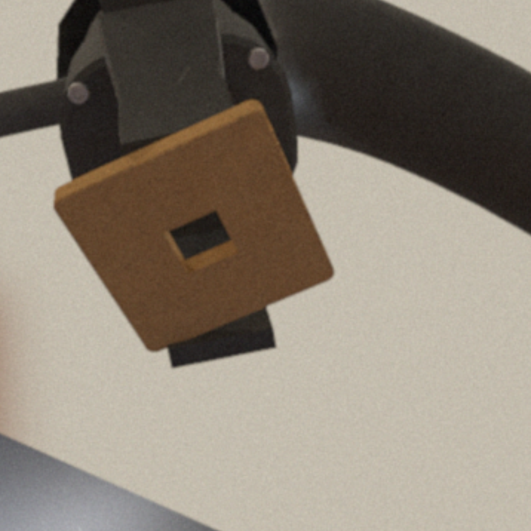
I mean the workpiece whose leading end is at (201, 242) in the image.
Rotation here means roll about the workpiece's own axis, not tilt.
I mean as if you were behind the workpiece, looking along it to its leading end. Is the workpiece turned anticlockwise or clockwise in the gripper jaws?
Clockwise
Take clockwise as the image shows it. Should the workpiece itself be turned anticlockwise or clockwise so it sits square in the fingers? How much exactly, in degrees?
15° clockwise
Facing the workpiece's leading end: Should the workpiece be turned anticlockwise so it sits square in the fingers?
No
